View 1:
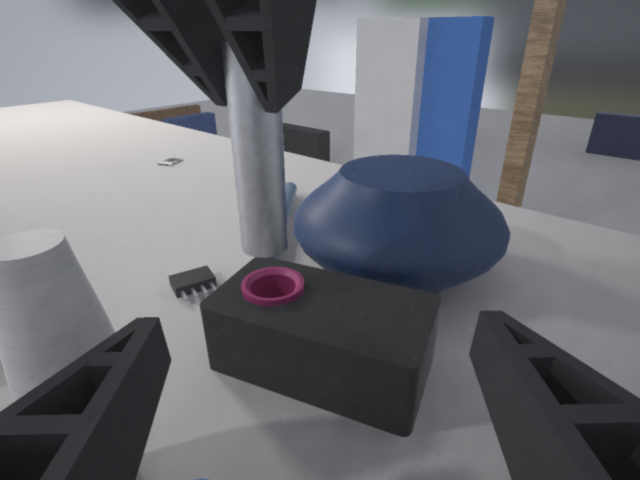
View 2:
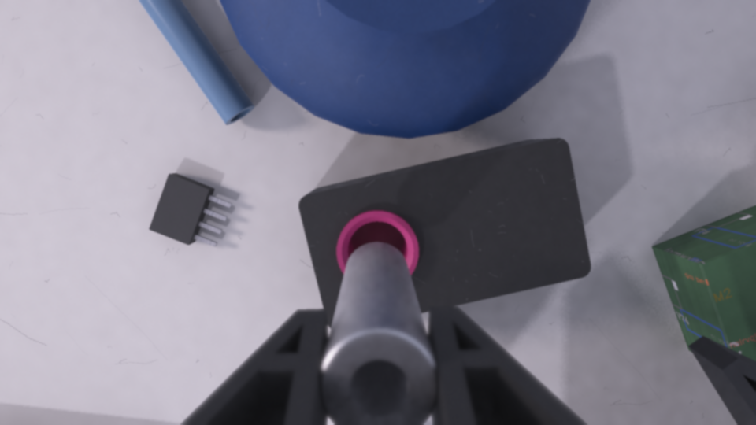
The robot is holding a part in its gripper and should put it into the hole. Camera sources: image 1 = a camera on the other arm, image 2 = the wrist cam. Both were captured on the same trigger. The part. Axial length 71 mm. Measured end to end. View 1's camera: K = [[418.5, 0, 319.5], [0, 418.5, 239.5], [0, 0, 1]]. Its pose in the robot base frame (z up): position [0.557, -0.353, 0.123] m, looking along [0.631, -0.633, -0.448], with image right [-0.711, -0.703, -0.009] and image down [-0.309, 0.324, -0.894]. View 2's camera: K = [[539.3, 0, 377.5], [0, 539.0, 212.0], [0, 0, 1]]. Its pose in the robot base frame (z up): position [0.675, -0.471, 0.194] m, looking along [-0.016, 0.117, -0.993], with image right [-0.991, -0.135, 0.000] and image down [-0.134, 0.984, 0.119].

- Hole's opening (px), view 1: (272, 282)
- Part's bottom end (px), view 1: (265, 246)
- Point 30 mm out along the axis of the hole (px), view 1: (268, 213)
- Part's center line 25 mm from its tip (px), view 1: (260, 183)
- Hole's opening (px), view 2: (377, 251)
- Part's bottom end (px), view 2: (377, 273)
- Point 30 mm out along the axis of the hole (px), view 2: (377, 275)
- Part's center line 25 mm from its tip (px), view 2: (377, 298)
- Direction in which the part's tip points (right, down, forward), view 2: [-0.01, -0.12, 0.99]
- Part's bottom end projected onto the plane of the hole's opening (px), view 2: (377, 260)
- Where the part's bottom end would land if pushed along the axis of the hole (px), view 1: (268, 285)

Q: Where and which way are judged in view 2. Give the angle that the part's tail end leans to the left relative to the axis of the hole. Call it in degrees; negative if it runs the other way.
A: 0

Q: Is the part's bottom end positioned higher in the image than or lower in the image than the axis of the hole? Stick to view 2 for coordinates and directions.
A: Lower

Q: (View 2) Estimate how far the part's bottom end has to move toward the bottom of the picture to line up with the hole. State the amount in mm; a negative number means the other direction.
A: -2.6
